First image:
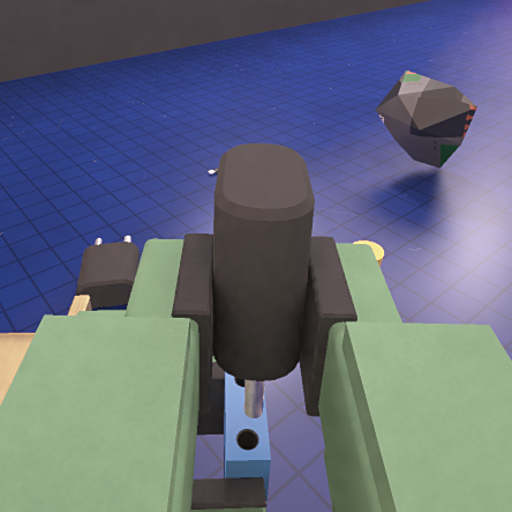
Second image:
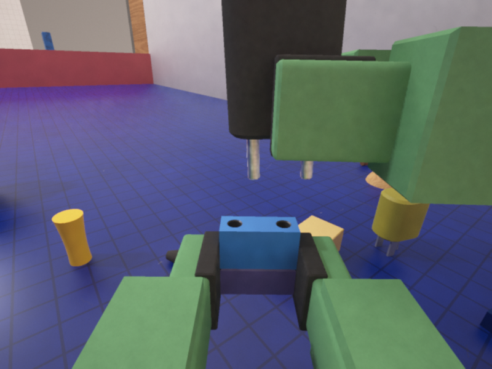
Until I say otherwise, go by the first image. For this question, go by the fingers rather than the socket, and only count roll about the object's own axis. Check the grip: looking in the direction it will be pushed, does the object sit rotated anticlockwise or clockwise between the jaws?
It sits rotated clockwise between the jaws.
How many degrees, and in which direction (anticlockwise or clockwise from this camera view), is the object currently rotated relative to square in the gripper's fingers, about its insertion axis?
2°, clockwise
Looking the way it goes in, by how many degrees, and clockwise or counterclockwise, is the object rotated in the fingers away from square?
It's rotated 2° clockwise away from square.
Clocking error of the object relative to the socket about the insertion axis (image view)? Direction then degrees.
CW 4 deg
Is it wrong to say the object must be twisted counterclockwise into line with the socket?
No
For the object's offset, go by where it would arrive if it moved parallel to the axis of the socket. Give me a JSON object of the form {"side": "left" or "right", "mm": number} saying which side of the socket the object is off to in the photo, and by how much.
{"side": "right", "mm": 1.6}
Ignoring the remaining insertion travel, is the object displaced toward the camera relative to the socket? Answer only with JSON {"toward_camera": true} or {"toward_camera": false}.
{"toward_camera": true}
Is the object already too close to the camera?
Yes
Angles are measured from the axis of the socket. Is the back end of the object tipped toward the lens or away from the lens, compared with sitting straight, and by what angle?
Away from the lens, 3°
